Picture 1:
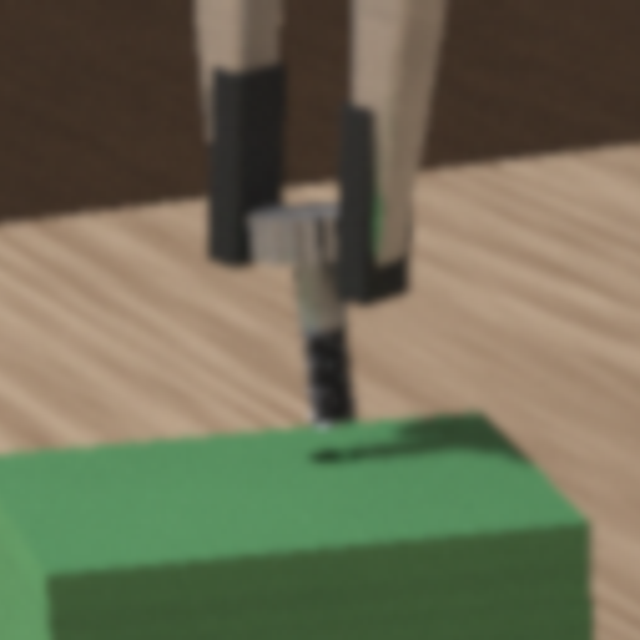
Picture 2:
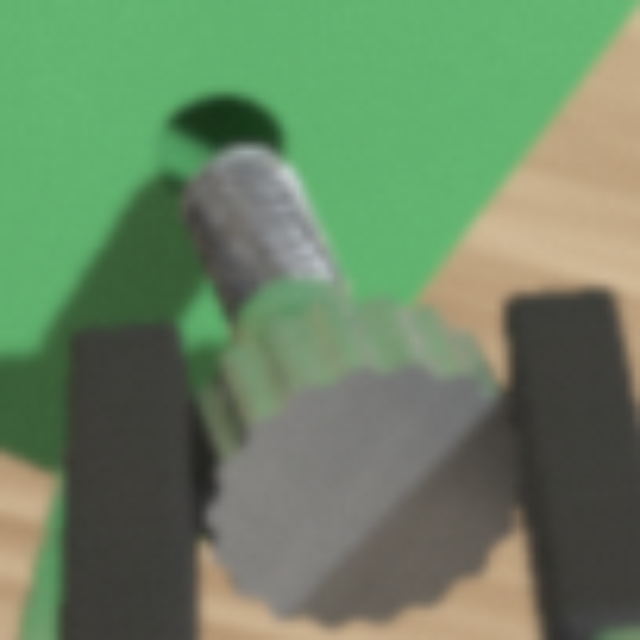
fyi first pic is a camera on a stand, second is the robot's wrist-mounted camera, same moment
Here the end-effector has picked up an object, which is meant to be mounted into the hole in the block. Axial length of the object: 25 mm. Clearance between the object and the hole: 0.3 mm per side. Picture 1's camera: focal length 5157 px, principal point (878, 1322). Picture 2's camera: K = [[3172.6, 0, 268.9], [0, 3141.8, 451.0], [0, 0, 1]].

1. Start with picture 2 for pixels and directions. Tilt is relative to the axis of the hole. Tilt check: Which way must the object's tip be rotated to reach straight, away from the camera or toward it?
The tip must be rotated 3° away from the camera.
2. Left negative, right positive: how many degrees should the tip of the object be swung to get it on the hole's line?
7°
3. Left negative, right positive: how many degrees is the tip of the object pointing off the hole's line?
-7°
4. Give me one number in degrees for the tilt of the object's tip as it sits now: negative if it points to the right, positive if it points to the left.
+7°
